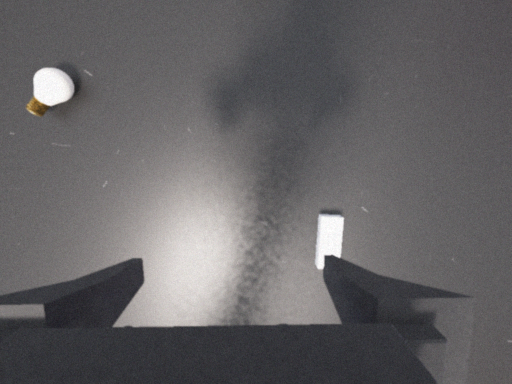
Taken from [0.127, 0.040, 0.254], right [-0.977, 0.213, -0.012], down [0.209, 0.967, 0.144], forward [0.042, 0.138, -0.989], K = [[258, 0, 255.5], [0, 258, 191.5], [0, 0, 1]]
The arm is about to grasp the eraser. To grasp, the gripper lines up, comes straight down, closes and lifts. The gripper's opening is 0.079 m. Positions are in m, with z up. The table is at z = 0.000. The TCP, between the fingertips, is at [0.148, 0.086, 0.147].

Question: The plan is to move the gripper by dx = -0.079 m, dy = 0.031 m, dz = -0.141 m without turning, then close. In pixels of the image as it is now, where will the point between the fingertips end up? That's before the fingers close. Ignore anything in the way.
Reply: [332, 218]

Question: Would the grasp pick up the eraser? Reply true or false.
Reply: true
